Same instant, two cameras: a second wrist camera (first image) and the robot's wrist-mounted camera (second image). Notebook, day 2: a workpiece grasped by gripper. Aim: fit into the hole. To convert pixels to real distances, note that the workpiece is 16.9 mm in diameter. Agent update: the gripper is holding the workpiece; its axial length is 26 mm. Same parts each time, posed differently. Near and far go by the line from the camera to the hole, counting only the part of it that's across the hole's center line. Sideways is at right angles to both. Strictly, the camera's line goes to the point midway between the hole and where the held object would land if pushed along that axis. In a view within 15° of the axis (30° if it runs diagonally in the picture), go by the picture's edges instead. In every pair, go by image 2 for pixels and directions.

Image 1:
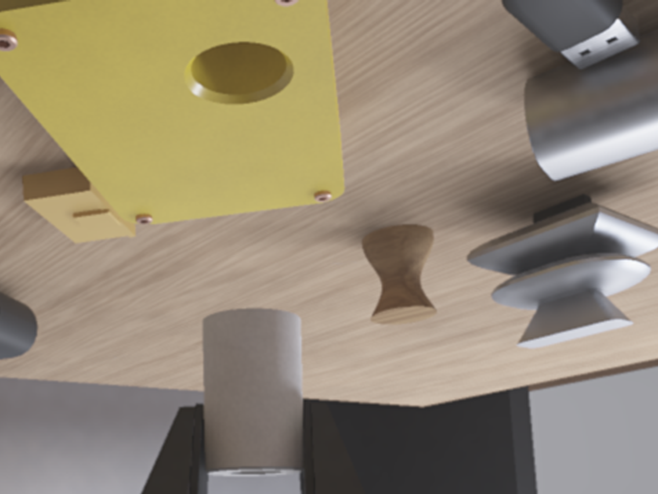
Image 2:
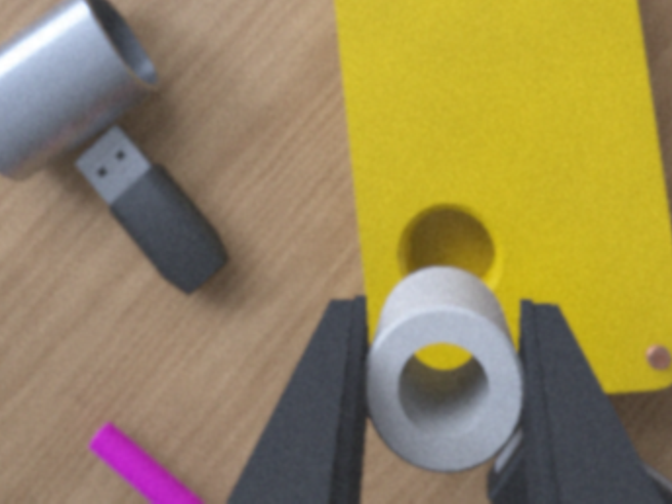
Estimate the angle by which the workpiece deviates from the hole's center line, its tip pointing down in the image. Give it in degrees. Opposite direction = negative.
0

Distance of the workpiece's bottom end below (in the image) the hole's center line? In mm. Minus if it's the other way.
3.5

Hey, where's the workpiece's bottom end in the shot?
(443, 332)

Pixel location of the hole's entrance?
(449, 256)

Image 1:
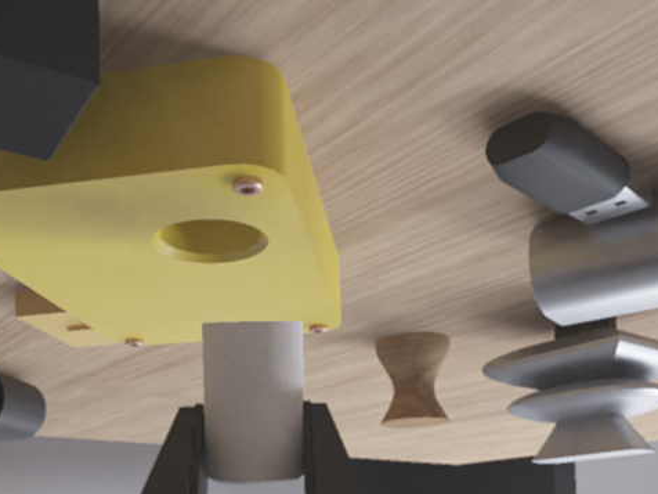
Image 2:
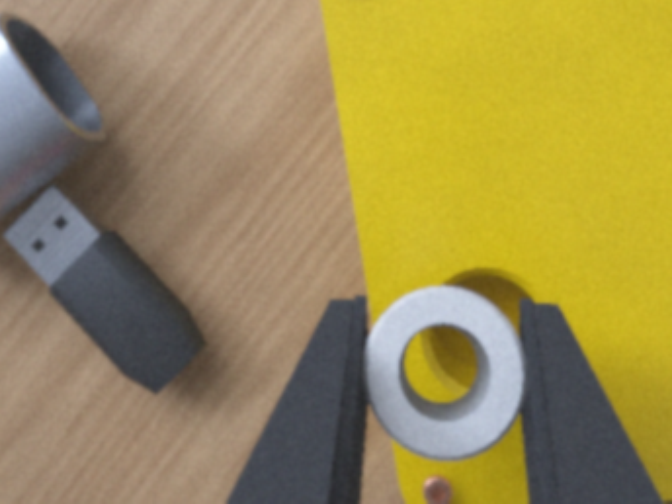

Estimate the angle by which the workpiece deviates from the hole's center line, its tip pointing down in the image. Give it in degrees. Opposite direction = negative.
14

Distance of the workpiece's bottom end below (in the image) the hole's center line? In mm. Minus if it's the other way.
0.2

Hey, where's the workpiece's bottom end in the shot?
(441, 363)

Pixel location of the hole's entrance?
(487, 335)

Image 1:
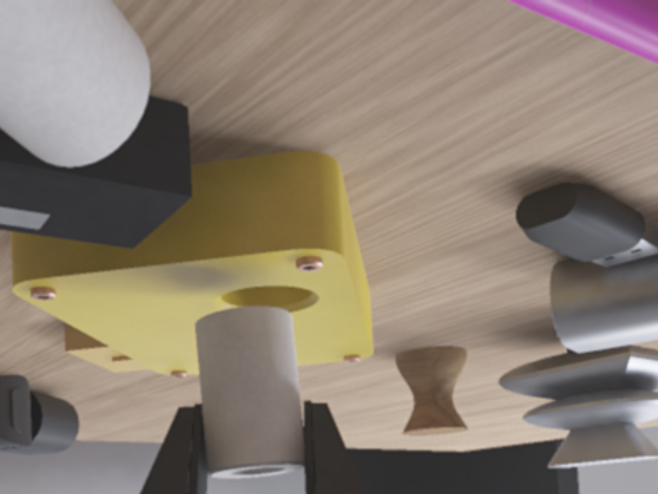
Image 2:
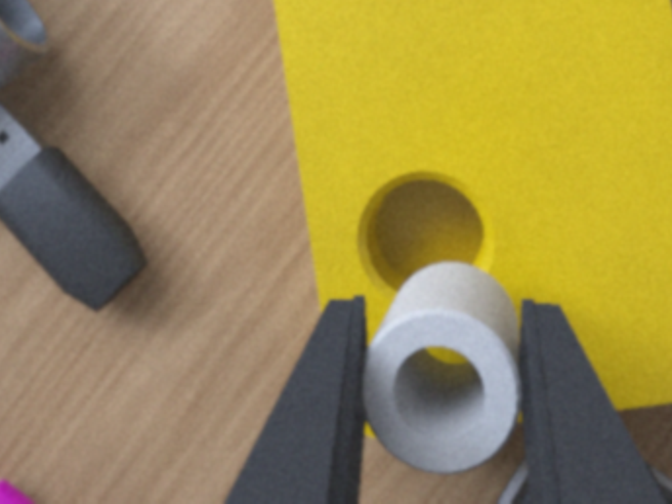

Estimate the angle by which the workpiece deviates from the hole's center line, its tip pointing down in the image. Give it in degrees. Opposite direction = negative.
-2

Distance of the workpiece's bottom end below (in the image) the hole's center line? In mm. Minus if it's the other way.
10.5

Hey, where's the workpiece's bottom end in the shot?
(453, 326)

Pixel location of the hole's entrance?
(425, 240)

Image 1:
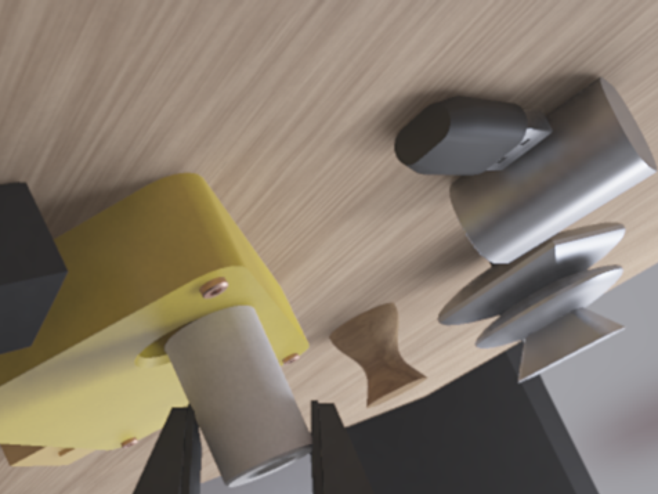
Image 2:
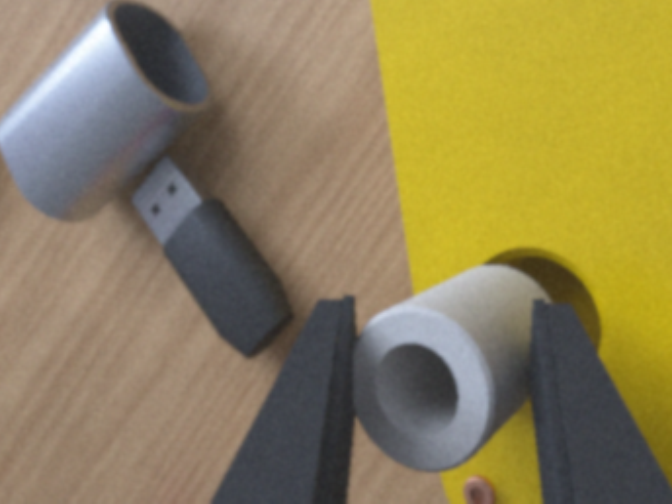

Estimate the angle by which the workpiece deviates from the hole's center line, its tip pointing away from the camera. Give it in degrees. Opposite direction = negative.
0

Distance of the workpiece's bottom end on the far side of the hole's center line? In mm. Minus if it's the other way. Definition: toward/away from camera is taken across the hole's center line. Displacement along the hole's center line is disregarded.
4.5

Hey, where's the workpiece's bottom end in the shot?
(498, 330)

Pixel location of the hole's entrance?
(532, 324)
